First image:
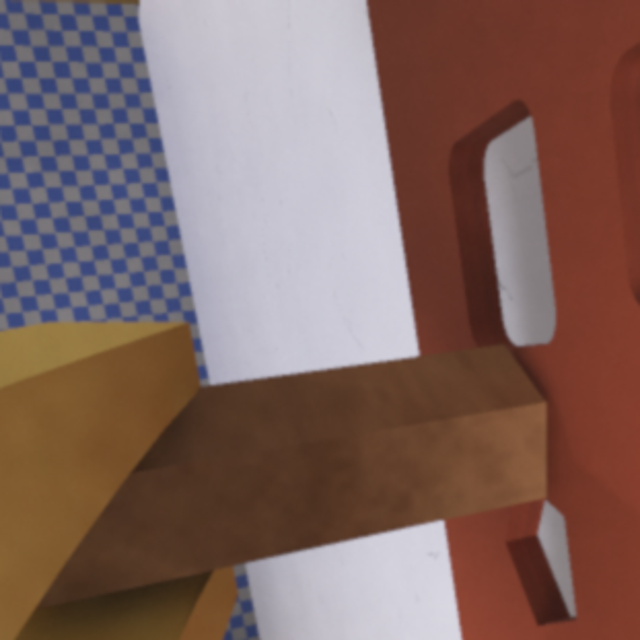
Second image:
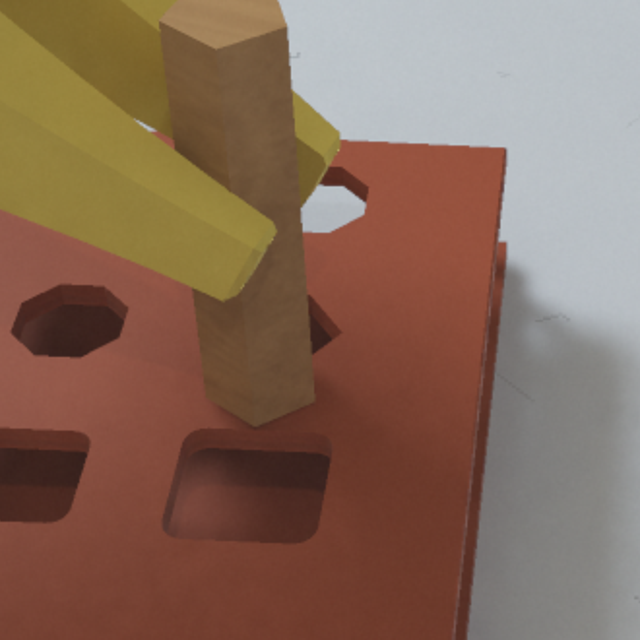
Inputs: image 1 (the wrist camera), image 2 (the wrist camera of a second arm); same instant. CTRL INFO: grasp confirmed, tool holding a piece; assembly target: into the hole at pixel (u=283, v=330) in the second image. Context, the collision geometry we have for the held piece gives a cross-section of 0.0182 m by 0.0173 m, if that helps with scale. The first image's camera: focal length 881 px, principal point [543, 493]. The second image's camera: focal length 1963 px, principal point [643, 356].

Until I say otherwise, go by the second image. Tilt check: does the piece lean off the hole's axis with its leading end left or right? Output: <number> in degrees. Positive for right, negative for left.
-1
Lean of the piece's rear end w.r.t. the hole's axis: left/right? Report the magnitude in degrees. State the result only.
right, 1°
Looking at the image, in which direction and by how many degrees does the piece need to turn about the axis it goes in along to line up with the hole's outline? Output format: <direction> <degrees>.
counterclockwise 17
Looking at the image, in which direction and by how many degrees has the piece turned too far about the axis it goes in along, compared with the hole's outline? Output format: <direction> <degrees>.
clockwise 17
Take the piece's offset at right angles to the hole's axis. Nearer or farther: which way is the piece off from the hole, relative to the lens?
Nearer
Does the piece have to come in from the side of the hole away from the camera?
No
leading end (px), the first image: [516, 427]
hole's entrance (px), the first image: [538, 555]
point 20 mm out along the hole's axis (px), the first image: [377, 595]
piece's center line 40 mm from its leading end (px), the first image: [143, 494]
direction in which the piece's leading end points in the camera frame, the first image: [0.90, -0.19, 0.40]
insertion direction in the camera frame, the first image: [0.89, -0.19, 0.41]
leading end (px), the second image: [263, 387]
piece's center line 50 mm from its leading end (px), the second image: [239, 148]
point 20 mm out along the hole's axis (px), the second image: [274, 241]
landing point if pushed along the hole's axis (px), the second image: [263, 392]
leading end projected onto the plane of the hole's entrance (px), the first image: [525, 425]
